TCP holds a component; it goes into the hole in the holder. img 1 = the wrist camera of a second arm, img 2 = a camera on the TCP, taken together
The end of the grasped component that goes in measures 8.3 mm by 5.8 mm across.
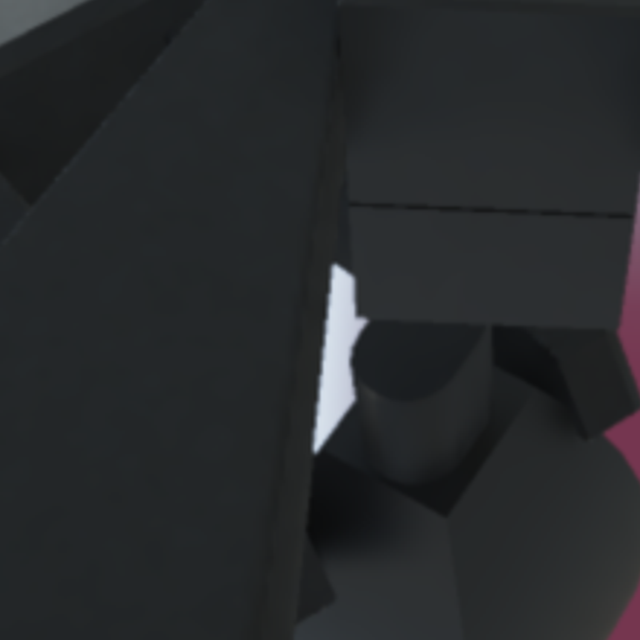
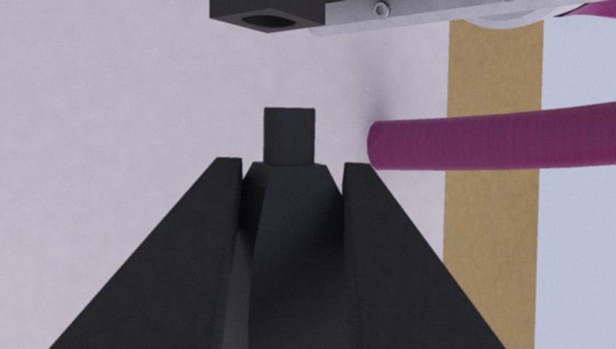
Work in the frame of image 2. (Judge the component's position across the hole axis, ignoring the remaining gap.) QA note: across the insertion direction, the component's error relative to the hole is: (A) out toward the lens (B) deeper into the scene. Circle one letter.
A

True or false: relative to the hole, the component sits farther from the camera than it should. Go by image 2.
False

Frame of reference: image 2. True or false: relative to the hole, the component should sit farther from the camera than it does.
True

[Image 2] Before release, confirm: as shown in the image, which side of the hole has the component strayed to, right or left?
Right

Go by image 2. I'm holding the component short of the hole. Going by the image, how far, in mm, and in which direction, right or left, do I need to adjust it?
3 mm, left

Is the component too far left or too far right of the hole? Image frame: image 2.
right

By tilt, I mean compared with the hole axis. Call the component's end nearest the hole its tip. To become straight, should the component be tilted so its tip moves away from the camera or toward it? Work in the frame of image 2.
It should be tilted so its tip moves away from the camera.
